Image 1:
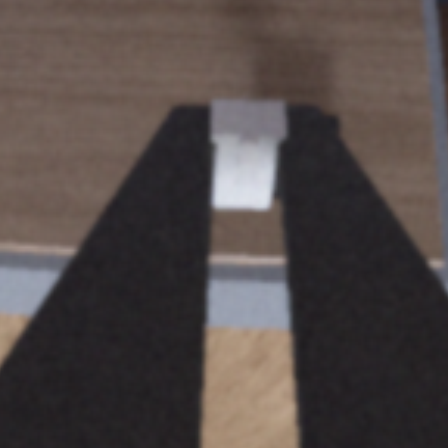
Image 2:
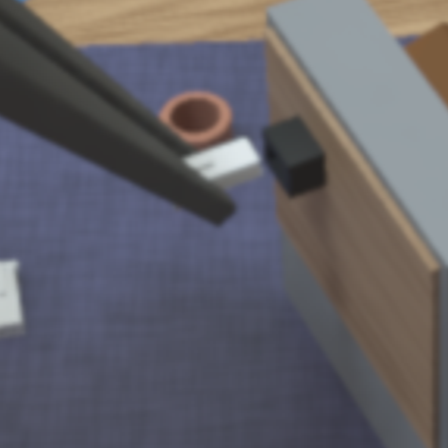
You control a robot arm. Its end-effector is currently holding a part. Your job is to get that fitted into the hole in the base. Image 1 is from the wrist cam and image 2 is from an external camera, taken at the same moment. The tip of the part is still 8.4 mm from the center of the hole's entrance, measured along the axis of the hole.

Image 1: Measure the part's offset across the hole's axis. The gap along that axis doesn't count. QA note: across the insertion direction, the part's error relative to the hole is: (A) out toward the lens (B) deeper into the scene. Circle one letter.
A

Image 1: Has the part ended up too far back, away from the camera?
No

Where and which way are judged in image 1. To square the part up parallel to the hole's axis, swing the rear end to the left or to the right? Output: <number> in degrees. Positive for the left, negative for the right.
+2

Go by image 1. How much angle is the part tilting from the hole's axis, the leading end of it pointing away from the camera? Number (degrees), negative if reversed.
-1

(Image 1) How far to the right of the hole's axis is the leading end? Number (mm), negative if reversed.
-8

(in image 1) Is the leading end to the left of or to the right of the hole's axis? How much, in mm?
Left, 8 mm

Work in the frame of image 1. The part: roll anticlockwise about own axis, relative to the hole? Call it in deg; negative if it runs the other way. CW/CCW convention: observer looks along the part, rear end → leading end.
+2
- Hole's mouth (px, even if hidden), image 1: (296, 142)
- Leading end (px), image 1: (241, 193)
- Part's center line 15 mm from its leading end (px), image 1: (246, 138)
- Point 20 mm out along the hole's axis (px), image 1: (304, 71)
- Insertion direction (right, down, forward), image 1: [0.02, 0.63, 0.77]
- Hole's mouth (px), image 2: (276, 163)
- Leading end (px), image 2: (253, 156)
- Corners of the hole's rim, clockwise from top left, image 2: (267, 143), (283, 167), (284, 184), (268, 160)
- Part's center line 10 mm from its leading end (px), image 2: (210, 172)
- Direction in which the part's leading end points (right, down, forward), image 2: [0.88, -0.32, 0.35]
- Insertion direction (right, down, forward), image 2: [0.86, -0.33, 0.38]
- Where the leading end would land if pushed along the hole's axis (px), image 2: (289, 143)
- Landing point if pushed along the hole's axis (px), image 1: (240, 218)

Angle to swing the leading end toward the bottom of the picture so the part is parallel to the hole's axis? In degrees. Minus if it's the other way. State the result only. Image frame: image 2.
-1

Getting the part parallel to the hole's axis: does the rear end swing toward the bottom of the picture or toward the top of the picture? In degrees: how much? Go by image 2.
Down, 1°
